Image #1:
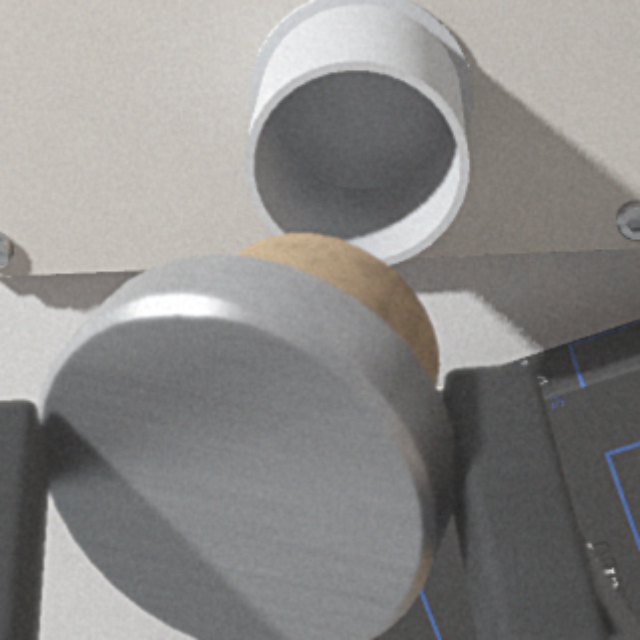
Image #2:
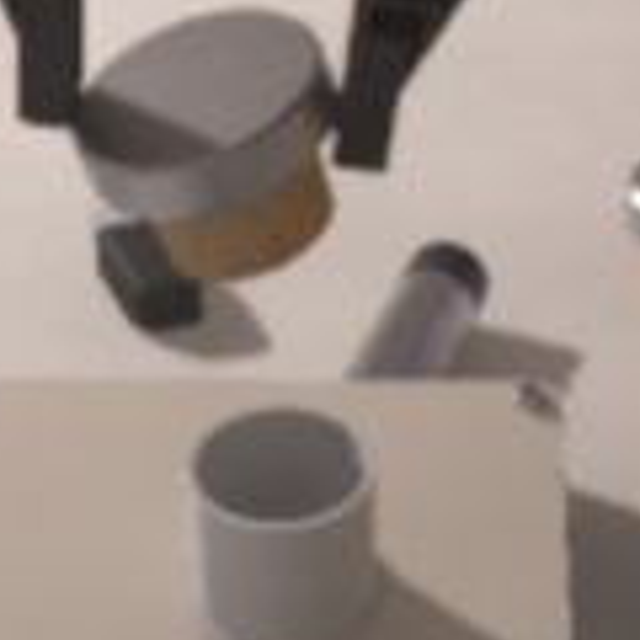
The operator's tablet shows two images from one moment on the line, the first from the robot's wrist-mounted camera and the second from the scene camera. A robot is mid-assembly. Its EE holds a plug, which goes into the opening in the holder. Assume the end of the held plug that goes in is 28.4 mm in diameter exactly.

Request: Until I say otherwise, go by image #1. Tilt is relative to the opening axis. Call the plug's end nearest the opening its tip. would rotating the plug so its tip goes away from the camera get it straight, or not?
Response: yes
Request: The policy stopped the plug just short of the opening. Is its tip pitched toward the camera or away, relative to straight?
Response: Its tip is pitched toward the camera.
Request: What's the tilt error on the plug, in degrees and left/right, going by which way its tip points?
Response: 16° right
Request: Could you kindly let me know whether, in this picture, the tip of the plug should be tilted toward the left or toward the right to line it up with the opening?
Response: The tip should be tilted toward the left.
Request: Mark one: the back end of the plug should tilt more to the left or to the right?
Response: right
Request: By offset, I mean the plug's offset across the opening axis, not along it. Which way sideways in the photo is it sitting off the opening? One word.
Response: left
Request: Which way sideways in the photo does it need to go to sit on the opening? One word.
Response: right
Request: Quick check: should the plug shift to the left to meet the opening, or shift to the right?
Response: It should shift to the right.
